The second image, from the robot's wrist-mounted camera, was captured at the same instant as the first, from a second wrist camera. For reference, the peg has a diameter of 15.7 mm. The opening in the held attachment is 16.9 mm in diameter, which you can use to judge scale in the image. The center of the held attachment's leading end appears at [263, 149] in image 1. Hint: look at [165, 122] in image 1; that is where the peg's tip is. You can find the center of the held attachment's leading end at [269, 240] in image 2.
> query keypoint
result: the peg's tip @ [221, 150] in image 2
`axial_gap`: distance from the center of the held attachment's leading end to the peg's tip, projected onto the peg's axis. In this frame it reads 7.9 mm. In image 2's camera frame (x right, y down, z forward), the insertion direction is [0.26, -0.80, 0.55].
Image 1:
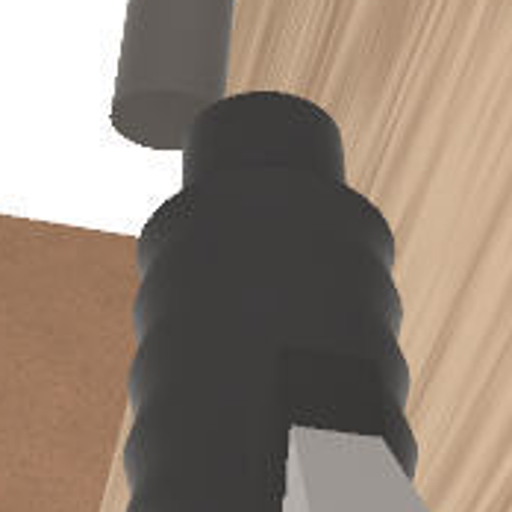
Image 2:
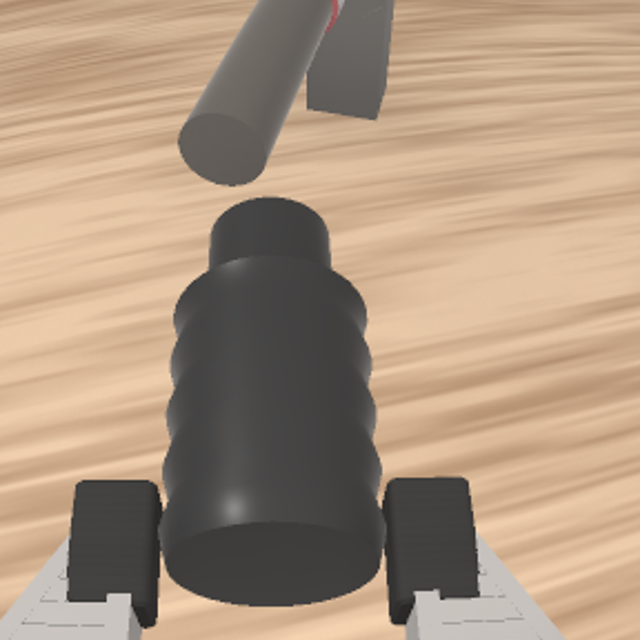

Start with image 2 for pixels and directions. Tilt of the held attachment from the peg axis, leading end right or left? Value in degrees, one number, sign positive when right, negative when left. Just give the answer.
-14.6
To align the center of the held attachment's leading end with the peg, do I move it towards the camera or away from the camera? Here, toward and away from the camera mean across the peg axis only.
Towards
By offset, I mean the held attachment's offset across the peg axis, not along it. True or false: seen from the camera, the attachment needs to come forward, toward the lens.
True
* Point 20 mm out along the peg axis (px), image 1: [150, 252]
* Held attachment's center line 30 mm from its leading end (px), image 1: [267, 338]
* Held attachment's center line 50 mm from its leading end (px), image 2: [272, 502]
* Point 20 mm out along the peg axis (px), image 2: [183, 228]
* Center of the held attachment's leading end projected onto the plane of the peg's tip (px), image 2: [281, 210]
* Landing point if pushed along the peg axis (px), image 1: [266, 98]
